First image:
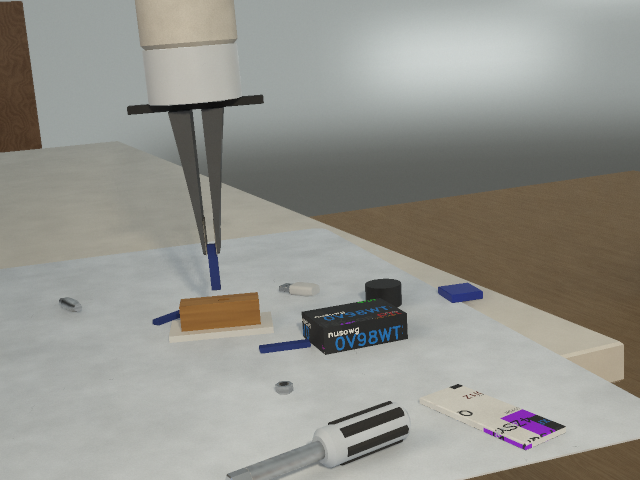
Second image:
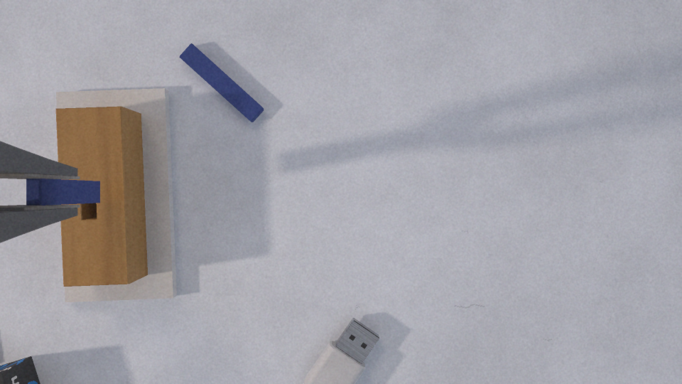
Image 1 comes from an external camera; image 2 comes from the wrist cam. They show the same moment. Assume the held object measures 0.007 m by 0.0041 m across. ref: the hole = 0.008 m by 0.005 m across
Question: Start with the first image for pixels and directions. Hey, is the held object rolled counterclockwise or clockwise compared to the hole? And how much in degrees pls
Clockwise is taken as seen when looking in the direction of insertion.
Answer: 2° clockwise
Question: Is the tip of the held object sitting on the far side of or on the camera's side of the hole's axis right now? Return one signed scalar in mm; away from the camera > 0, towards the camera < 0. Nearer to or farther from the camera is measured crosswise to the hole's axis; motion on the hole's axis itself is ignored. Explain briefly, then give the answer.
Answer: The first image: leading end at (216, 289), hole at (223, 299)
The second image: leading end at (94, 192), hole at (88, 207)
Let g be the gap along the axis, d the offset away from the first image's camera, and s the offset to the right in the first image
s ≈ -5.0 mm
In the first image it looks 7.9 mm out along the axis: 0.96 g + 0.27 d = 7.9
In the second image it looks -2.2 mm out along the axis: 0.4 g - 0.92 d + 0.02 s = -2.2
Solving: g = 6.8 mm, d = 5.2 mm
Answer: 5.2
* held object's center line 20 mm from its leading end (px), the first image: (213, 264)
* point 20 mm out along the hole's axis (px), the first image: (221, 274)
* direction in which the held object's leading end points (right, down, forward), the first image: [0.08, 0.97, 0.23]
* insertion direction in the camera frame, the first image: [0.07, 0.97, 0.21]
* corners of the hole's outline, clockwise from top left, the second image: (80, 195), (95, 195), (96, 219), (81, 219)
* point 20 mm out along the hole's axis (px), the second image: (59, 210)
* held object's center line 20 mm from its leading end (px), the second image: (64, 192)
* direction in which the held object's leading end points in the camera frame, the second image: [0.00, 0.00, 1.00]
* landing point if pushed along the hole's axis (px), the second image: (103, 191)
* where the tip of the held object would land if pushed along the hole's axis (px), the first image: (217, 298)
